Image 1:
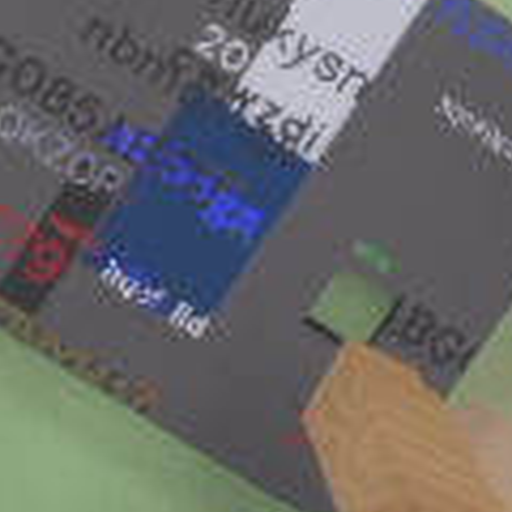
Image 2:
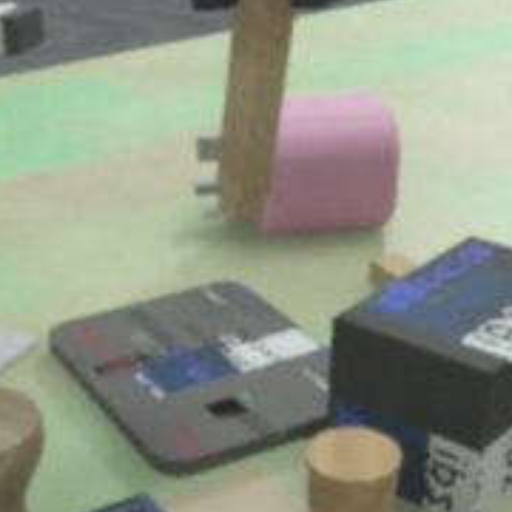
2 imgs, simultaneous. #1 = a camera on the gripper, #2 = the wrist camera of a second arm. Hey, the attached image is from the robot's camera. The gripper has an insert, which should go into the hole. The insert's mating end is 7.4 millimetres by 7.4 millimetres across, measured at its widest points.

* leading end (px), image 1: (361, 385)
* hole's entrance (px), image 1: (352, 312)
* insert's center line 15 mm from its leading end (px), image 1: (389, 444)
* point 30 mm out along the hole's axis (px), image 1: (352, 393)
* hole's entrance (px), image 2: (226, 408)
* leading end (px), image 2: (239, 212)
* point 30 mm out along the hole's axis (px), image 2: (224, 295)
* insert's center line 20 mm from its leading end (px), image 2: (250, 125)
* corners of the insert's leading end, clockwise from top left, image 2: (216, 208), (244, 202), (262, 217), (234, 223)
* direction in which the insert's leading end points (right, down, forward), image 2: [-0.09, 0.74, 0.67]
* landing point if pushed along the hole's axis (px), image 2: (241, 396)
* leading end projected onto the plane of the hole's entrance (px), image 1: (359, 259)
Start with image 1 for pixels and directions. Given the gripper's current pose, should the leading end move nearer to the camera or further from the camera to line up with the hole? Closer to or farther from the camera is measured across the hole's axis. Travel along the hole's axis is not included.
further
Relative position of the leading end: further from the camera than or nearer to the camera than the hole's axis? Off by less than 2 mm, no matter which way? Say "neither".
nearer
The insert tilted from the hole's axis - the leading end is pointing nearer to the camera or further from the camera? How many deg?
2.1° nearer
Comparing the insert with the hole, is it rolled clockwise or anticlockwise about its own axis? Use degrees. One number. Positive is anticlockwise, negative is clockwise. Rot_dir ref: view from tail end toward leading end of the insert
3.8
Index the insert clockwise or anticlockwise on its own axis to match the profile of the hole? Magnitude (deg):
3.8° clockwise
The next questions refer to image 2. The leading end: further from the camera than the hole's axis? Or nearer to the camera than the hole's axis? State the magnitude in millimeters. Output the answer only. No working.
5.3 mm further
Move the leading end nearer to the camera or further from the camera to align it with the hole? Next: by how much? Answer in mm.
5.3 mm nearer
